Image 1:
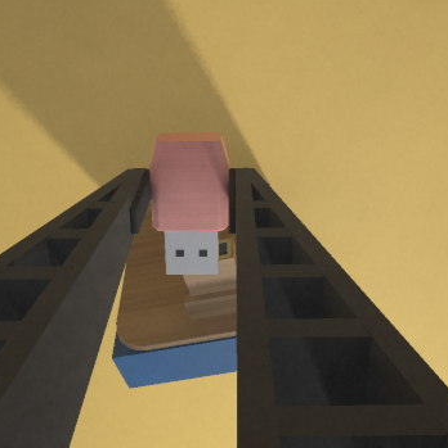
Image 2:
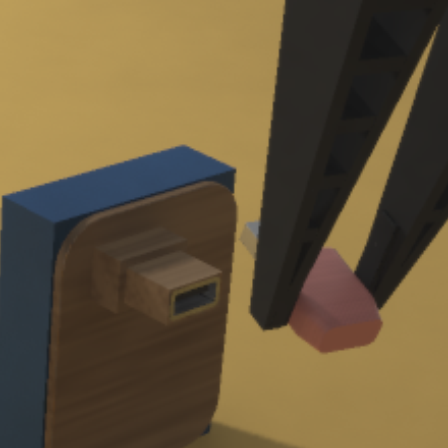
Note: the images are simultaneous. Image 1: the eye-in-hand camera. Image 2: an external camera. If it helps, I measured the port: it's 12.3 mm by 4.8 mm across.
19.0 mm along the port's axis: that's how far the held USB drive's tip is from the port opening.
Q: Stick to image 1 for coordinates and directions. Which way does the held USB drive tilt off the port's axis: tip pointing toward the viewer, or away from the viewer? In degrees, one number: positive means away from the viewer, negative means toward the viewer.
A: -15
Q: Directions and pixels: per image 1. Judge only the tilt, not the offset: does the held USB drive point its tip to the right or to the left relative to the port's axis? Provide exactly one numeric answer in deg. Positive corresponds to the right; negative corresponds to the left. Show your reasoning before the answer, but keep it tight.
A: Tip at (192, 270)
30 mm back along its center line: (189, 148)
If it were straight, that would be at (156, 172)
The difference has a component of 39.7 px to the right
At about 4.79 px/mm, that's 39.7 / 4.79 = 8.3 mm
Its rear end leans asin(8.3 / 30) = 16° that way, so its tip points to the left
Answer: -16
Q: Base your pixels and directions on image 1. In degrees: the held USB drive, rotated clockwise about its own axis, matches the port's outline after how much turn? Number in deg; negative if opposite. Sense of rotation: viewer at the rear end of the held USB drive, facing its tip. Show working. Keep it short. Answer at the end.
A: Across its tip, its midline runs from (167, 270) to (218, 270)
Matched to the port, that would run from (167, 270) to (218, 270)
So it's rolled about 0°
Answer: 0
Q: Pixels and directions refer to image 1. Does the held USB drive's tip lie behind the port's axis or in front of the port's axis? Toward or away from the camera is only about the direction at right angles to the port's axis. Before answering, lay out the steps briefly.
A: Image 1: tip at (192, 270), port at (206, 251)
Image 2: tip at (266, 226), port at (195, 298)
Let g be the gap along the axis, d the offset away from image 1's camera, and s the offset to the right in image 1
s ≈ -4.9 mm
In image 1 it looks -2.9 mm out along the axis: 0.71 g + 0.7 d + 0.01 s = -2.9
In image 2 it looks -19.1 mm across the axis (down is positive): 0.67 d + 0.74 s = -19.1
Solving: g = 18.8 mm, d = -23.1 mm
Answer: in front
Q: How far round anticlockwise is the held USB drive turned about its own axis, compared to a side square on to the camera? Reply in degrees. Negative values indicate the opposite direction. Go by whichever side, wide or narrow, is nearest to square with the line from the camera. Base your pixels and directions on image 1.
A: -5
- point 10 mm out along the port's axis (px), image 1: (198, 227)
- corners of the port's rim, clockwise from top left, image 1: (186, 249), (227, 242), (227, 254), (185, 261)
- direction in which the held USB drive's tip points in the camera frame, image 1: [0.00, 0.96, 0.29]
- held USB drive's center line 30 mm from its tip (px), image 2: (343, 327)
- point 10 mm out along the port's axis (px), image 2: (228, 315)
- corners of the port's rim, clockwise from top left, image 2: (175, 295), (216, 281), (214, 301), (173, 316)
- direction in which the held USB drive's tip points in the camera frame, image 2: [-0.48, -0.70, 0.52]
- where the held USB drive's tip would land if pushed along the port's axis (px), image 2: (199, 195)
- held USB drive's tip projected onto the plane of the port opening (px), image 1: (211, 319)
